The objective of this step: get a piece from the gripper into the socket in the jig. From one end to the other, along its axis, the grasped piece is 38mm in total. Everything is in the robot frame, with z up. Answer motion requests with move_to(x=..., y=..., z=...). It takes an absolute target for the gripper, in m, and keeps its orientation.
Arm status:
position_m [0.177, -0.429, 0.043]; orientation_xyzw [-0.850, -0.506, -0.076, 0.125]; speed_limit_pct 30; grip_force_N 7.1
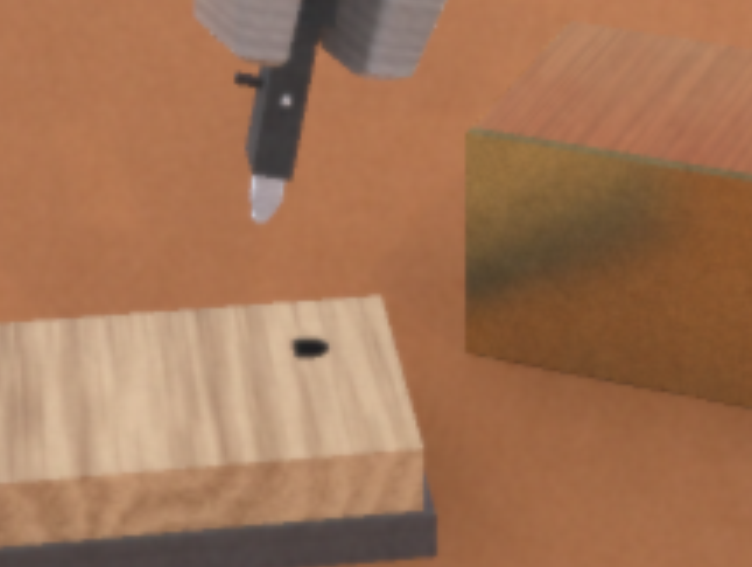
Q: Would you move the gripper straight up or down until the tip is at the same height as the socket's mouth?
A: move_to(x=0.177, y=-0.429, z=0.025)
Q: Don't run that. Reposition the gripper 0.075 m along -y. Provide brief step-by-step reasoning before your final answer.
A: Now at [0.177, -0.429, 0.043]
Move by [0.000, -0.075, 0.000]
x: 0.177 + 0.000 = 0.177
y: -0.429 - 0.075 = -0.504
z: 0.043 + 0.000 = 0.043
=> move_to(x=0.177, y=-0.504, z=0.043)
